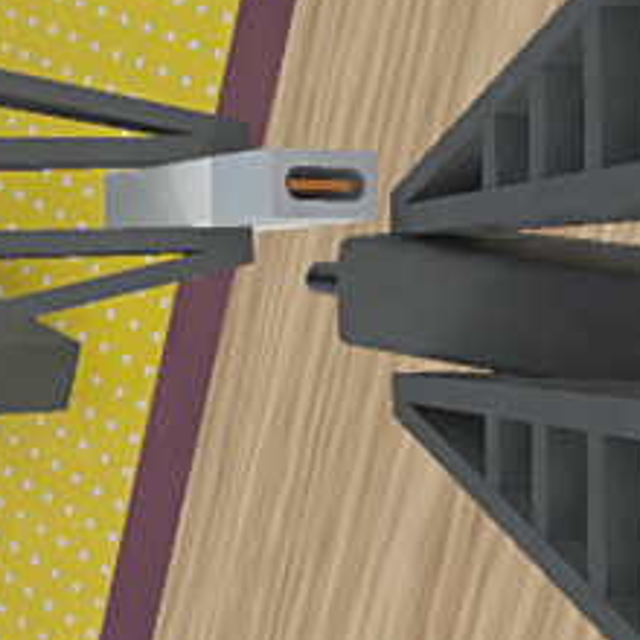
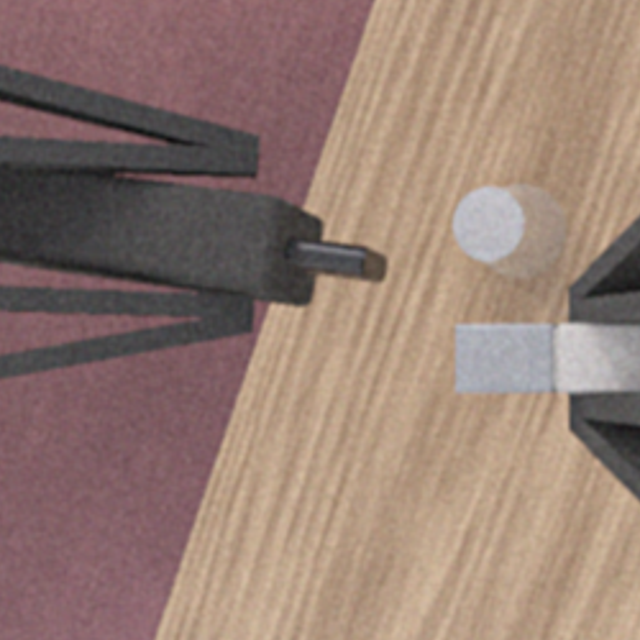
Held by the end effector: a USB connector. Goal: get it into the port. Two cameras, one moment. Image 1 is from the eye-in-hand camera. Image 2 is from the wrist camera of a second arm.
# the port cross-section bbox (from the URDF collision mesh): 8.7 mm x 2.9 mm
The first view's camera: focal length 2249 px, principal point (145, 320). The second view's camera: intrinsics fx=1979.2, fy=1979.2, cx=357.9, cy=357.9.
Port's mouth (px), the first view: (326, 184)
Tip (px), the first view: (344, 275)
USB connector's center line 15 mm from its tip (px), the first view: (479, 294)
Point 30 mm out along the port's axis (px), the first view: (603, 149)
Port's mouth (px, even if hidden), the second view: (469, 358)
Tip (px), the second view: (376, 265)
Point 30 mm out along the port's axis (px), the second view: (141, 358)
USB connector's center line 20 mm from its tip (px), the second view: (155, 235)
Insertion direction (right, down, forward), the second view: [0.96, 0.00, -0.27]
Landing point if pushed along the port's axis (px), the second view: (458, 264)
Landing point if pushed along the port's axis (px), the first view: (286, 279)
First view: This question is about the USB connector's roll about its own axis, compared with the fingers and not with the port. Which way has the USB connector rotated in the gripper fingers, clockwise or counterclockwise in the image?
Counterclockwise
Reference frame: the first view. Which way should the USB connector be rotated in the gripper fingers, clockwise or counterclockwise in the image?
Clockwise
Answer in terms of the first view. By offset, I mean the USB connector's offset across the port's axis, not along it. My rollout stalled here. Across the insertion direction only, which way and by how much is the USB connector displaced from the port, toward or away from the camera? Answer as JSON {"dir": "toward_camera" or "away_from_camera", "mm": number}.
{"dir": "toward_camera", "mm": 5.2}
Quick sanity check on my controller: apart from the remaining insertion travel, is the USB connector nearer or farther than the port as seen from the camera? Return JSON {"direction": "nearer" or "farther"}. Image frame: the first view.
{"direction": "nearer"}
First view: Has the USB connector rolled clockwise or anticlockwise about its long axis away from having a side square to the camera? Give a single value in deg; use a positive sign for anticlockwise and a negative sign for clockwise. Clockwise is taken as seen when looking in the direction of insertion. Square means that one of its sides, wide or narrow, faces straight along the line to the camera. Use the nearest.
10
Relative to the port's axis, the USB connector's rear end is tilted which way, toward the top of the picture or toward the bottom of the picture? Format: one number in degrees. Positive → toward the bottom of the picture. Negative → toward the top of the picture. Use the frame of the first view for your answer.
8
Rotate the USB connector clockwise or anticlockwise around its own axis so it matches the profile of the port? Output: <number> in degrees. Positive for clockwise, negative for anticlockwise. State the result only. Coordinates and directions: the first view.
4
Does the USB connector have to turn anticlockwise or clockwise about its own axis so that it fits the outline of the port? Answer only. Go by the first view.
Clockwise
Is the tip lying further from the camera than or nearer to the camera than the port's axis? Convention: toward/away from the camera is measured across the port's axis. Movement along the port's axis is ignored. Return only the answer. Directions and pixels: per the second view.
Nearer
